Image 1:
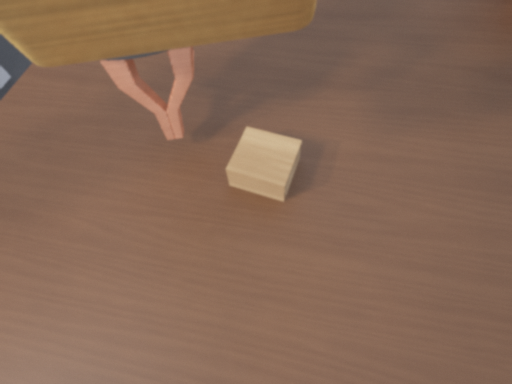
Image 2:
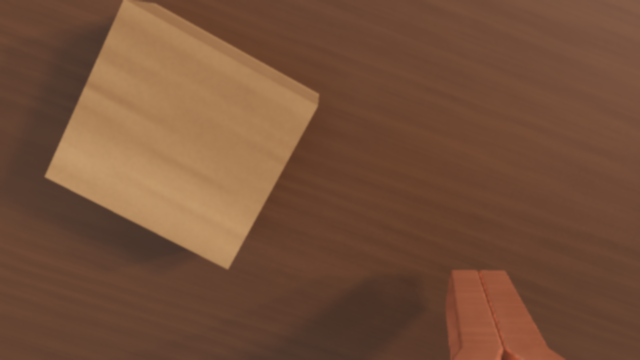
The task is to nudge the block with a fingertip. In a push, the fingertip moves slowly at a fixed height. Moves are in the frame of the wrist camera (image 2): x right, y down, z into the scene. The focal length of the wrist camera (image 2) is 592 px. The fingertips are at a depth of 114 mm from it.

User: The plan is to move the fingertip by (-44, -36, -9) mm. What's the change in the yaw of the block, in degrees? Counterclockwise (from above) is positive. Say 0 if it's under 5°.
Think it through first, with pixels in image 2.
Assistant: The push goes from (474, 289) to (242, 98).
In image 2, it goes mostly left.
The center of mass is at (190, 132). Projected to the push's height, it's at (184, 137).
The push's line passes above the center of mass.
Pushing left, above the center of mass, turns it counterclockwise.
Answer: 30
